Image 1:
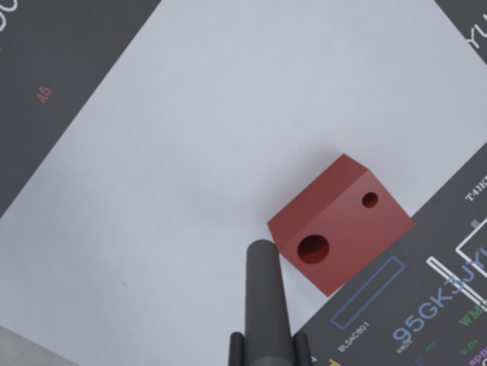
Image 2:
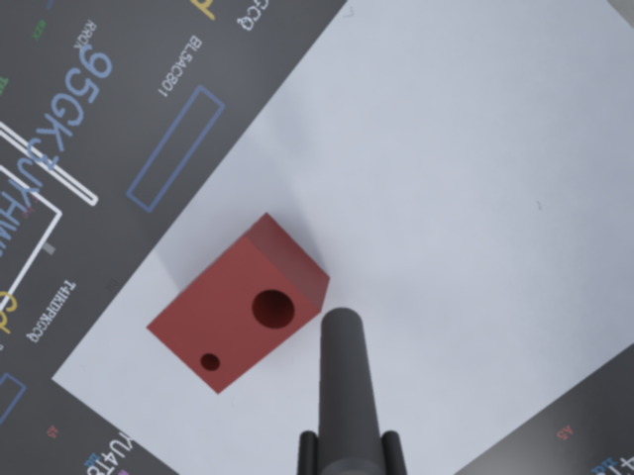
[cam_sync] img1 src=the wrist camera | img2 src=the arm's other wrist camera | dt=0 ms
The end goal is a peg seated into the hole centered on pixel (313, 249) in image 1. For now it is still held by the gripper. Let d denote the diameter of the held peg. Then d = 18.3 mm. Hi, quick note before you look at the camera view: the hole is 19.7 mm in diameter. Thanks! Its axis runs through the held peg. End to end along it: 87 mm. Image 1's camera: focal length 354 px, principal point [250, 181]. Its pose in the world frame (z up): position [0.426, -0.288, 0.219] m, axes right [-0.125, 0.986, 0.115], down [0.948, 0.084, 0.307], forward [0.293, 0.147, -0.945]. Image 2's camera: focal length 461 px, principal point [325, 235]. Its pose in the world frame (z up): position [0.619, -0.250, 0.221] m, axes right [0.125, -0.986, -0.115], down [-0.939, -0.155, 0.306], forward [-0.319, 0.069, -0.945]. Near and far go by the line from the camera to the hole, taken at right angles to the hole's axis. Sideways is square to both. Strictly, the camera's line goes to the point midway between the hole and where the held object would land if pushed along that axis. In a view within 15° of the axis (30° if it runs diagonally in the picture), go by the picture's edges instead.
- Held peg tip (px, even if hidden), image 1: [262, 252]
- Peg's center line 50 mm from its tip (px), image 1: [266, 310]
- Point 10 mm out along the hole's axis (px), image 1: [318, 258]
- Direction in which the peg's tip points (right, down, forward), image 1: [0.00, -0.31, 0.95]
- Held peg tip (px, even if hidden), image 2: [341, 324]
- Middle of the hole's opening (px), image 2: [273, 309]
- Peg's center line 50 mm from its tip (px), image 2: [346, 398]
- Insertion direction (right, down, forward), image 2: [0.11, -0.31, 0.95]
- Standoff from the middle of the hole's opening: 0.0046 m
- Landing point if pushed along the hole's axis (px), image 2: [342, 318]
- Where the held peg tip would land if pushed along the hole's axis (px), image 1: [261, 248]

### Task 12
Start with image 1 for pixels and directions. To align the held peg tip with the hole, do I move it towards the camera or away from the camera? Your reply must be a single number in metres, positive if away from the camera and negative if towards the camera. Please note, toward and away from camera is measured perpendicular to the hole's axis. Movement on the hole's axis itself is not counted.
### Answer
0.0147

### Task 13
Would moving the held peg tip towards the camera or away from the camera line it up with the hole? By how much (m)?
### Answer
Away, 0.0147 m

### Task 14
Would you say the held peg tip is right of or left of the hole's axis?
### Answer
Left

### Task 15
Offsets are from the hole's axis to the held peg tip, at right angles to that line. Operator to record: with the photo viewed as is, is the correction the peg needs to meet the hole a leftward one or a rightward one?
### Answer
Rightward

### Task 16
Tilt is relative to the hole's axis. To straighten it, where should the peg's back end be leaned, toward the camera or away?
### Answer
It should be leaned away from the camera.
